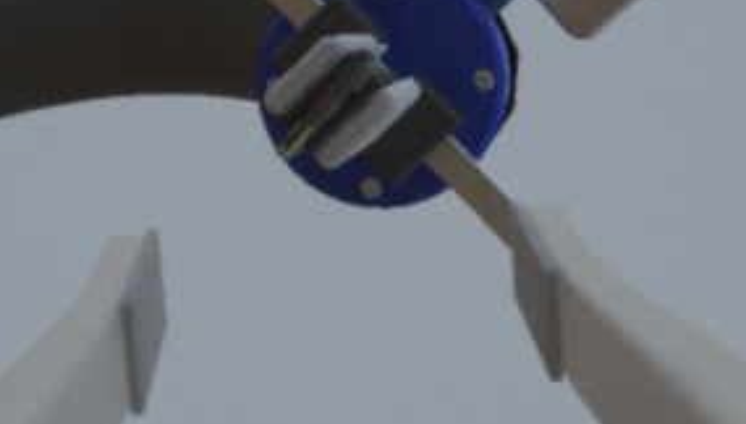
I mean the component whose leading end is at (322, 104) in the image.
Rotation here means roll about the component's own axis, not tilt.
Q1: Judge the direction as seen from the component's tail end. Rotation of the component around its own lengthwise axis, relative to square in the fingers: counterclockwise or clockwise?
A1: Clockwise
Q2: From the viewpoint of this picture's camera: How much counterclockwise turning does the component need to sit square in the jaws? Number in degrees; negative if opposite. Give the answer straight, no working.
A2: -6
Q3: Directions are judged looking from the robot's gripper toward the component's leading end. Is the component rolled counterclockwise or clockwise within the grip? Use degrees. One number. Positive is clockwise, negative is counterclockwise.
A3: +6
